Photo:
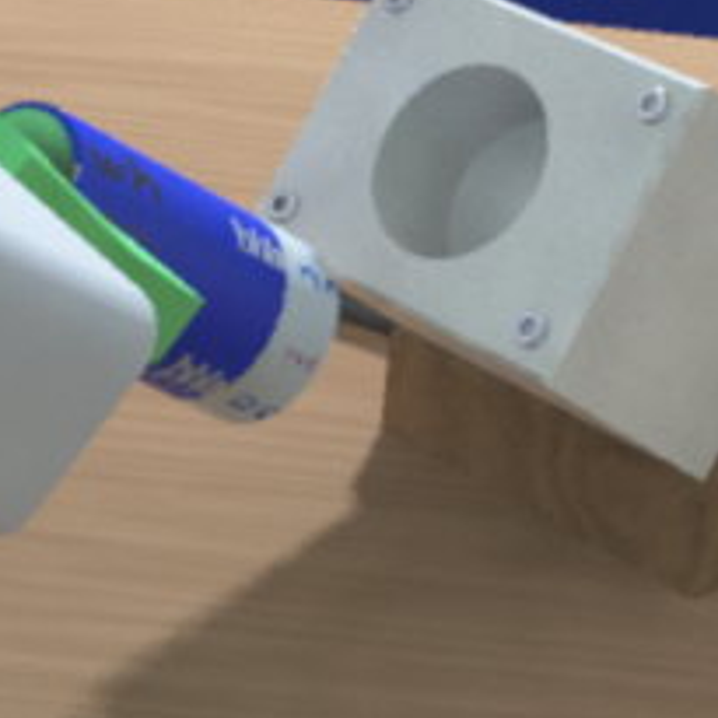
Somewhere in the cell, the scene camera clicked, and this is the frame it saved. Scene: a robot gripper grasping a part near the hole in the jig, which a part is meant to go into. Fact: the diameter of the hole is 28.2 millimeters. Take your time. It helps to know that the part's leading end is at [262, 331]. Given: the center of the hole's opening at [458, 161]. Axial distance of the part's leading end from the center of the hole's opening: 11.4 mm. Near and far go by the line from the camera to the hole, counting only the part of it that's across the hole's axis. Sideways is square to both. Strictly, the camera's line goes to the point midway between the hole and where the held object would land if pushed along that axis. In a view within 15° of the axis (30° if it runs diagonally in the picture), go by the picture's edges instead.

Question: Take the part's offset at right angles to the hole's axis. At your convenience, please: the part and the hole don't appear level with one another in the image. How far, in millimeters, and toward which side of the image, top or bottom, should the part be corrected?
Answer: Toward the top, 33.1 mm

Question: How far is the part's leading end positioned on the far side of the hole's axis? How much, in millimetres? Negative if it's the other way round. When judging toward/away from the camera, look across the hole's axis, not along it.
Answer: 3.8

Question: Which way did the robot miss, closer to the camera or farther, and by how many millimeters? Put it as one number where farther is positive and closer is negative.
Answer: +3.8 mm

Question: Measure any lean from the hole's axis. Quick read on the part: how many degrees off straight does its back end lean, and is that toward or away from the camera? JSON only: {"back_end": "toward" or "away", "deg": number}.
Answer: {"back_end": "away", "deg": 3}
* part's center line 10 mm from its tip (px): [213, 306]
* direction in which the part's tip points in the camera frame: [0.61, 0.33, 0.72]
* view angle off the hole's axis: 40°
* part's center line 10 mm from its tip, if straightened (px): [217, 306]
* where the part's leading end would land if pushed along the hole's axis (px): [311, 359]
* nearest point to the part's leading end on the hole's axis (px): [412, 129]
